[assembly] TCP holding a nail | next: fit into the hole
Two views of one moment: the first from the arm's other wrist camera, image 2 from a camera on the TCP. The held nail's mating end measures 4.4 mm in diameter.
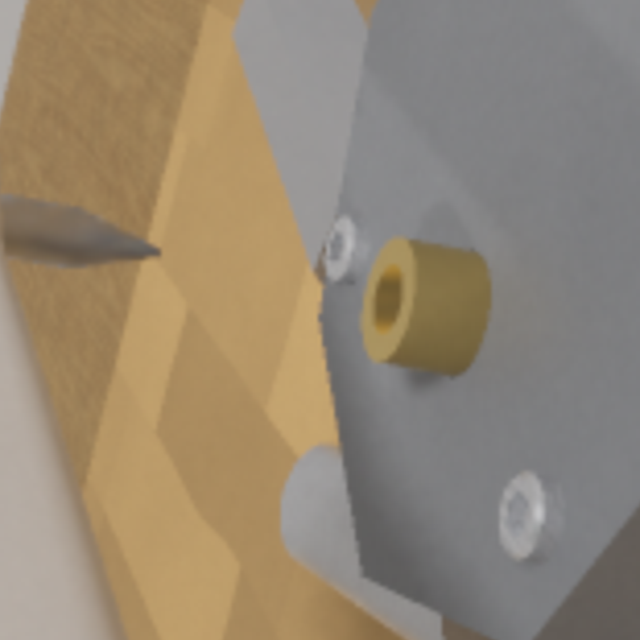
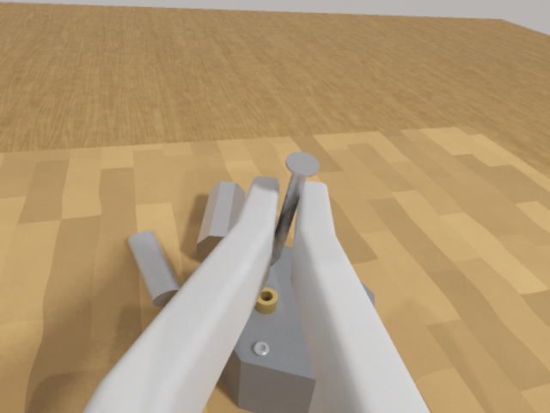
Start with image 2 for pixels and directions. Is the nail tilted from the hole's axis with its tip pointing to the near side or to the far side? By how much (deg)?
Far side, 10.7°
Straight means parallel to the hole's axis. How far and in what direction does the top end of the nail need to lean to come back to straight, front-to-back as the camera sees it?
10.7° away from the camera
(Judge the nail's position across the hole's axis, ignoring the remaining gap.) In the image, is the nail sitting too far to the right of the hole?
Yes
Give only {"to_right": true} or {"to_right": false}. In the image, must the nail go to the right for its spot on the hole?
{"to_right": false}
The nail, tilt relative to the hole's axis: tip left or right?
Left
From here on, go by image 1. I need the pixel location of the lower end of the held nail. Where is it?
(159, 252)
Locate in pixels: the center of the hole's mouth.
(387, 299)
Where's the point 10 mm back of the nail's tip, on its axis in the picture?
(31, 230)
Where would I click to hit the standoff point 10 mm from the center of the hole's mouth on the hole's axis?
(253, 273)
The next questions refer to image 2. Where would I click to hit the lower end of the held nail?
(271, 265)
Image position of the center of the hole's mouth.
(266, 295)
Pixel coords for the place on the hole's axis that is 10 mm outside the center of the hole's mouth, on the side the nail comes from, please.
(268, 278)
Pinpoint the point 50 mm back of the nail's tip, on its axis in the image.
(301, 166)
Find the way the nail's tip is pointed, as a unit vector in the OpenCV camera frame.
[-0.18, 0.67, 0.72]
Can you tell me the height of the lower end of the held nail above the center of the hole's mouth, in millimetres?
17.2 mm
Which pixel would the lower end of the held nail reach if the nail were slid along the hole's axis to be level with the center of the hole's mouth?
(267, 297)
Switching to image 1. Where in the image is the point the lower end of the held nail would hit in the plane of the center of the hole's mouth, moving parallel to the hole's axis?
(392, 297)
